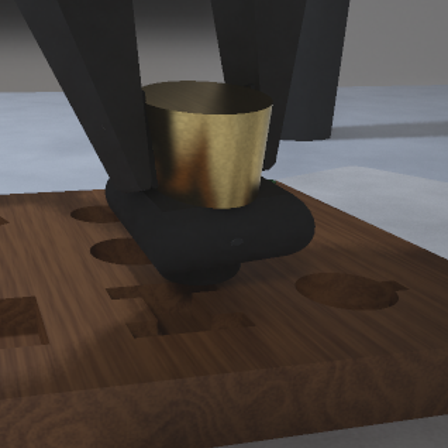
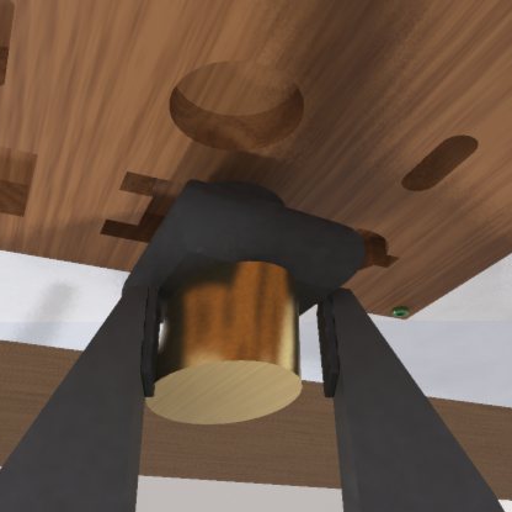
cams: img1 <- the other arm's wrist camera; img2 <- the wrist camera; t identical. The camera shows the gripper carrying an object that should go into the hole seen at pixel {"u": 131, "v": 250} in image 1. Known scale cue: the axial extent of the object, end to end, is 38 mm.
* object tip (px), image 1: [197, 268]
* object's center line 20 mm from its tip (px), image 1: [198, 181]
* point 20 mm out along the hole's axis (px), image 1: [133, 173]
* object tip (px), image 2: [239, 207]
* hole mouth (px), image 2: [236, 109]
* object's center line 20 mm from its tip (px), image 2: [228, 303]
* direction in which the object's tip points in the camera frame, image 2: [0.08, -0.93, 0.36]
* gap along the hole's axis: 3 mm
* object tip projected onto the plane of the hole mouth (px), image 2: [239, 194]
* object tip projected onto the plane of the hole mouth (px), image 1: [197, 279]
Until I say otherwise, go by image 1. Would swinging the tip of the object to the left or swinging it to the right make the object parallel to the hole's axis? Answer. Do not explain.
left
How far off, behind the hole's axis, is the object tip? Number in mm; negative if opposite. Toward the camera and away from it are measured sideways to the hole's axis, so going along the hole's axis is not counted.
-19
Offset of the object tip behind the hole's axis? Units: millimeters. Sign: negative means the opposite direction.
-19
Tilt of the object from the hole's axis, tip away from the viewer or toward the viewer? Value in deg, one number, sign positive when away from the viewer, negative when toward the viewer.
4
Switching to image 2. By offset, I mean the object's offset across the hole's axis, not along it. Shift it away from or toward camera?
Toward
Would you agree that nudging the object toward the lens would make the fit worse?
No
